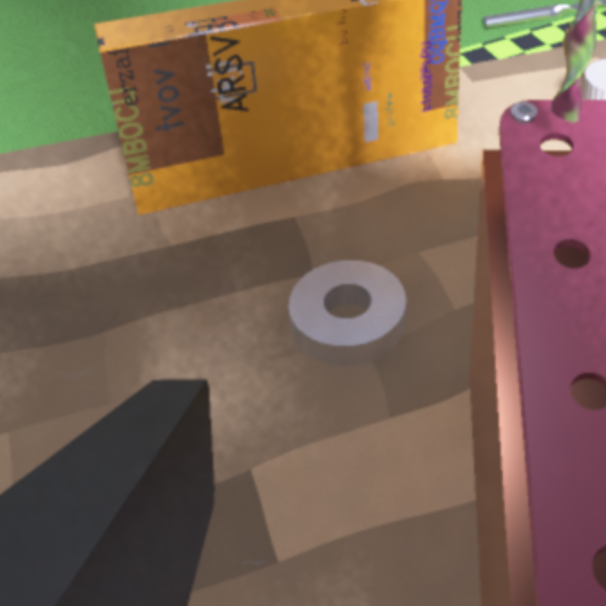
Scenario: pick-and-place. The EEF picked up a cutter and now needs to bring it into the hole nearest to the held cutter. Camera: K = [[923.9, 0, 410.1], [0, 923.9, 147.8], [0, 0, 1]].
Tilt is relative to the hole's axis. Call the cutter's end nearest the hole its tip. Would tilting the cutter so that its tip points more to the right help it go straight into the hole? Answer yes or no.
yes

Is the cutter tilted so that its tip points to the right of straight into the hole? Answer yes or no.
no

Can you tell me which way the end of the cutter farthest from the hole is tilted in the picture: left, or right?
Right

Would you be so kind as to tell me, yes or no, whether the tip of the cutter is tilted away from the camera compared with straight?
No

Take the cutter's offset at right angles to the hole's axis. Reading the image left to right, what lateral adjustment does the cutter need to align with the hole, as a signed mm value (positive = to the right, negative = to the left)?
-0.6 mm
